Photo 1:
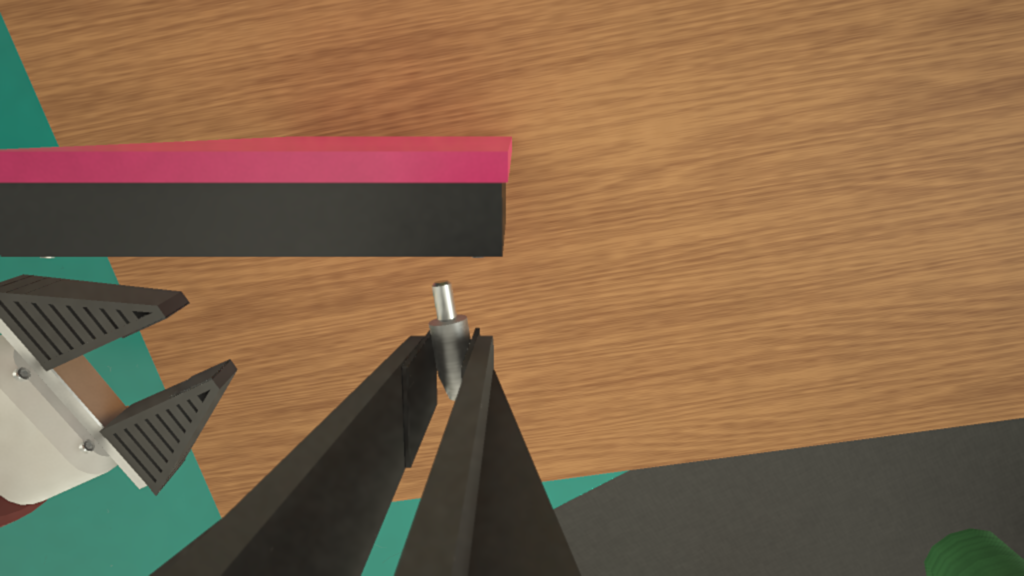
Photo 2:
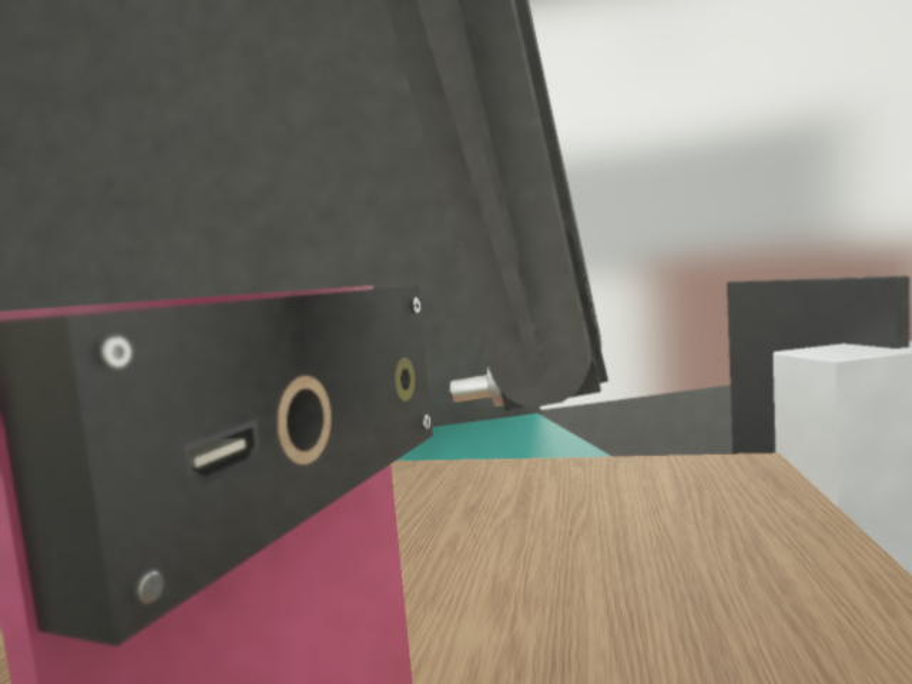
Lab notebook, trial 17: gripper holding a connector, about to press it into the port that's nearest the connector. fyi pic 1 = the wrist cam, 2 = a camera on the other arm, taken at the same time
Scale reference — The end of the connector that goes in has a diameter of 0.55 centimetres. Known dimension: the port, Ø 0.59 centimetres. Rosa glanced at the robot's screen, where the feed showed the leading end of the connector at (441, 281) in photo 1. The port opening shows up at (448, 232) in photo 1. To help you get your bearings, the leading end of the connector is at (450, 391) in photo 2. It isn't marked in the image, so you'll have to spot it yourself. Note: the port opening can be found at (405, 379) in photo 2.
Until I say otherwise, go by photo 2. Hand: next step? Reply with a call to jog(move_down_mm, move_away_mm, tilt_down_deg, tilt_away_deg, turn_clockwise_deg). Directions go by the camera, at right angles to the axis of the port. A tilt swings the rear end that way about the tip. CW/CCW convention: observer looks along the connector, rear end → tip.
jog(-3.4, 2.5, 8, -7, 0)
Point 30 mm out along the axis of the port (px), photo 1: (453, 339)
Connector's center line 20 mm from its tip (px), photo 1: (453, 350)
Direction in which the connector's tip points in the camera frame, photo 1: [-0.14, -0.97, -0.20]
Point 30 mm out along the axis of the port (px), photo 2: (513, 376)
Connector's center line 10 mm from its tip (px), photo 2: (489, 385)
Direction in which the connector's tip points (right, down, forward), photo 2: [-0.95, 0.17, 0.25]
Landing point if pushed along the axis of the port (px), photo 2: (401, 392)
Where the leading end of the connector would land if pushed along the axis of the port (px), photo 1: (438, 230)
